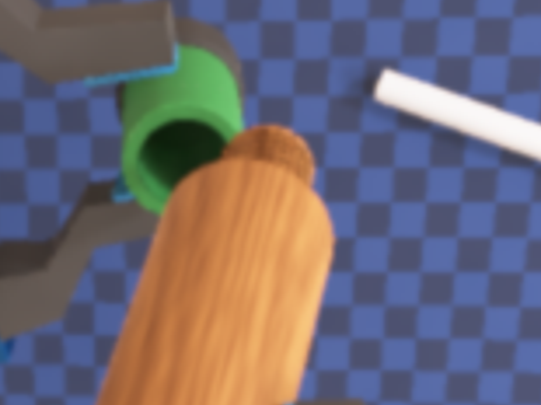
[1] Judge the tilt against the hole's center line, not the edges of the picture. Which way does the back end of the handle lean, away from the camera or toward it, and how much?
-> Toward the camera, 2.4 degrees.

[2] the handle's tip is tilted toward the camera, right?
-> no

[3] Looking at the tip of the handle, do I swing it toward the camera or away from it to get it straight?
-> Toward

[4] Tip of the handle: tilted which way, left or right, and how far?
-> 13.2° to the right

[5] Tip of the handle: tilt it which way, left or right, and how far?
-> 13.2° to the left

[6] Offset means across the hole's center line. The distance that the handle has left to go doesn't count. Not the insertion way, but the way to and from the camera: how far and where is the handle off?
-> 2 mm too close to the camera

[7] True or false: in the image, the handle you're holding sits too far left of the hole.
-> False

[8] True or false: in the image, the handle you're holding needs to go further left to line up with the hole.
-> True
